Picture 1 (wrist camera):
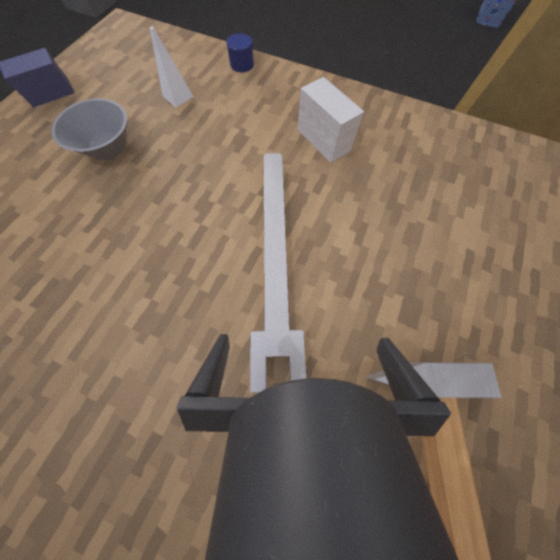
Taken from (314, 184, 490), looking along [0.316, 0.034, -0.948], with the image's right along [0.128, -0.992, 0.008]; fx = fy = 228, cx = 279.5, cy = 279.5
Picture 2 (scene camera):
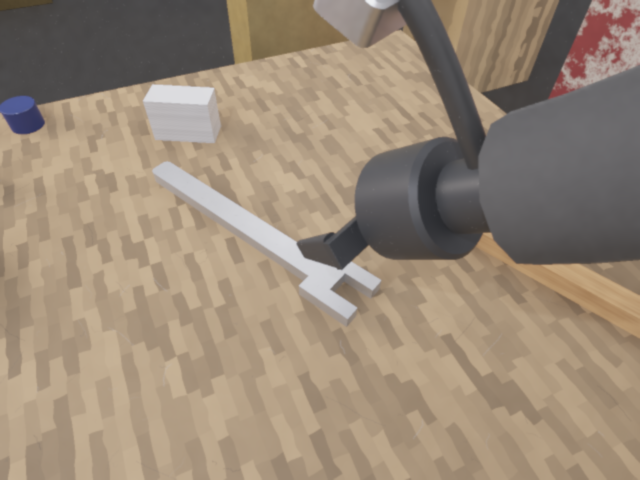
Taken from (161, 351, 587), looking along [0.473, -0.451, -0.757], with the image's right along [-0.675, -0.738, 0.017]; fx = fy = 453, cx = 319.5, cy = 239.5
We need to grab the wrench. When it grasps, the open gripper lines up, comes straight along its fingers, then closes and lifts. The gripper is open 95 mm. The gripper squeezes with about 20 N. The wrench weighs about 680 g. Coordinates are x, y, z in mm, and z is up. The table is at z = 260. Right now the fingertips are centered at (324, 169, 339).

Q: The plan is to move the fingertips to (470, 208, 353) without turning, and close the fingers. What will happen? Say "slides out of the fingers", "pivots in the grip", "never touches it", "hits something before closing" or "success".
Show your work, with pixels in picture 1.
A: Open fingertips: (213, 144) and (334, 146)
Their height above the table: 93 mm
Way in: clear.
Between the pads: nothing. They close 97 mm to the side of it.
Answer: never touches it
